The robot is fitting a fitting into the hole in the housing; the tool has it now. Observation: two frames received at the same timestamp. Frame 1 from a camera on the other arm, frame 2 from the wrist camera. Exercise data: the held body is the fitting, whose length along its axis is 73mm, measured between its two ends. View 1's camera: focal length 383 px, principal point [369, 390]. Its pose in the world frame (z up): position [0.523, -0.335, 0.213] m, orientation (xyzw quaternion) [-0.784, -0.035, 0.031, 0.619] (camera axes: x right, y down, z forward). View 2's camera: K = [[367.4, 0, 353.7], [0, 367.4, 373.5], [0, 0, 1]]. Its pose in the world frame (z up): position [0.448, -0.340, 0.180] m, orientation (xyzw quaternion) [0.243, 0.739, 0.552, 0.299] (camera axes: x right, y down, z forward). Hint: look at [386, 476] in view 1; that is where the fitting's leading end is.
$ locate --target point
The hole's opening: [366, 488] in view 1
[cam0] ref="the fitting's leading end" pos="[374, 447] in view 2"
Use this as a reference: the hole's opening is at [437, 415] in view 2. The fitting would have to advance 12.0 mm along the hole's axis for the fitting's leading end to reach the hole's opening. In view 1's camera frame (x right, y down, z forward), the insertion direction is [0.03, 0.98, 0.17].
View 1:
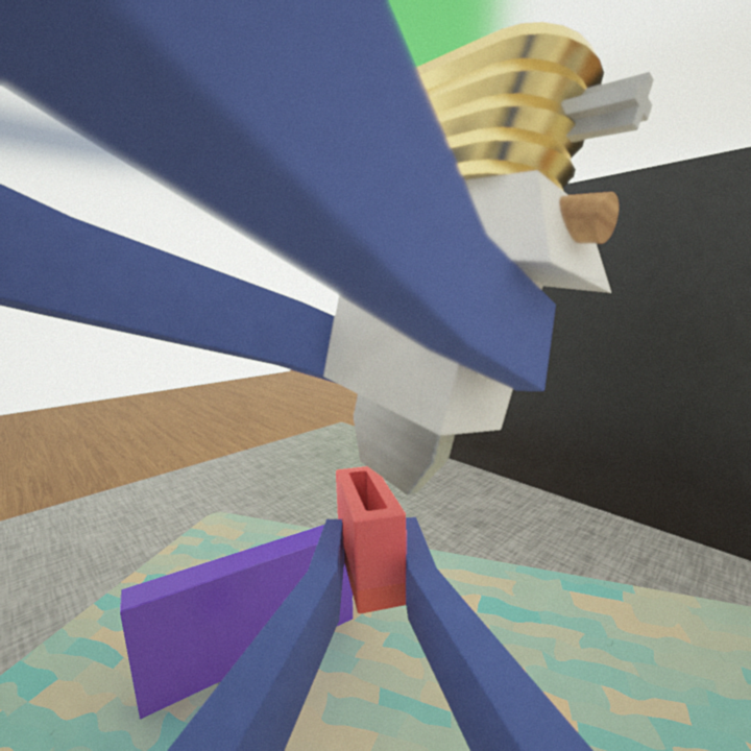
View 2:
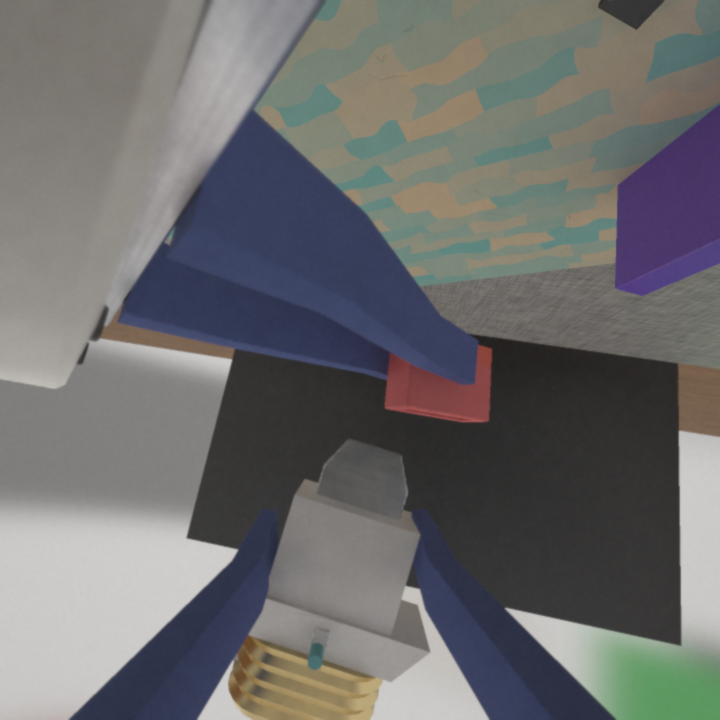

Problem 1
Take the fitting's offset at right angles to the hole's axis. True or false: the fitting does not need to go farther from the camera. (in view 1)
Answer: False
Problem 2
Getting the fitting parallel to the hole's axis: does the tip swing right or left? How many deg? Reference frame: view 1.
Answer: Right, 13 degrees
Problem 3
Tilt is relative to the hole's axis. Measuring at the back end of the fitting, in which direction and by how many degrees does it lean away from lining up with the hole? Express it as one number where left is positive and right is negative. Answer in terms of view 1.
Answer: -13°
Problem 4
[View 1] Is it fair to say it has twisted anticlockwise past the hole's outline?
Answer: Yes
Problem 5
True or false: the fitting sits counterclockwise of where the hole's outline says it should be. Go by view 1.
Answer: True.
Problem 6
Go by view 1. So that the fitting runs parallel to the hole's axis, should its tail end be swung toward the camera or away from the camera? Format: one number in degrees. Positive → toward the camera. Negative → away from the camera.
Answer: -3
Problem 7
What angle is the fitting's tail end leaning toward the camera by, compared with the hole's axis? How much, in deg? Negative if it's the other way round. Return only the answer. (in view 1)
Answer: 3
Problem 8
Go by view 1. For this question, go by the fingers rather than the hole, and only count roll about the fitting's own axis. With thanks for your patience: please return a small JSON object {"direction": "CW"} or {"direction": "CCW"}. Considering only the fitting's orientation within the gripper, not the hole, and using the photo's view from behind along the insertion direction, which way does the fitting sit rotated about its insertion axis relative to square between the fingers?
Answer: {"direction": "CCW"}
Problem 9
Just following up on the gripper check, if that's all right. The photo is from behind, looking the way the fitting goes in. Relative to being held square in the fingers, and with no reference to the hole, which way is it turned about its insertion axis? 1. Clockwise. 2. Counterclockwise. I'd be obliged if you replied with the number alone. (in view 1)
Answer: 2
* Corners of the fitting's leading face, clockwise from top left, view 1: [359, 461], [369, 459], [417, 492], [407, 495]
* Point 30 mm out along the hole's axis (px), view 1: [362, 378]
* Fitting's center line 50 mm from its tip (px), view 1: [444, 228]
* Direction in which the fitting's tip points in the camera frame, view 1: [-0.20, 0.96, 0.22]
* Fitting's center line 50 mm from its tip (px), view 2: [322, 620]
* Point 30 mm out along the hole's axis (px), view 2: [430, 515]
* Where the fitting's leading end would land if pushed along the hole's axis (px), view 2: [378, 405]
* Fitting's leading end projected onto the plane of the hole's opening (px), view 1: [388, 528]
